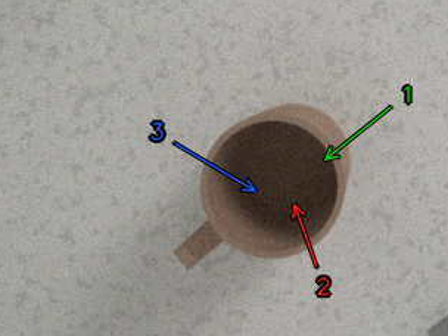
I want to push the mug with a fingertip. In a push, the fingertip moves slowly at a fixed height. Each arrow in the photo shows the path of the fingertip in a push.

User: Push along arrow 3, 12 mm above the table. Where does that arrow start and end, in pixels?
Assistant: From (174, 143) to (254, 190)

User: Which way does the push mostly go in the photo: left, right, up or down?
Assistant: right

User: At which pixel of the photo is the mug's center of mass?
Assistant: (276, 177)

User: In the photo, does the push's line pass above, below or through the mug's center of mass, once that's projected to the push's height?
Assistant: Below it

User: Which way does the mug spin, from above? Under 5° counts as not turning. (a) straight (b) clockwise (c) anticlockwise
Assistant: c
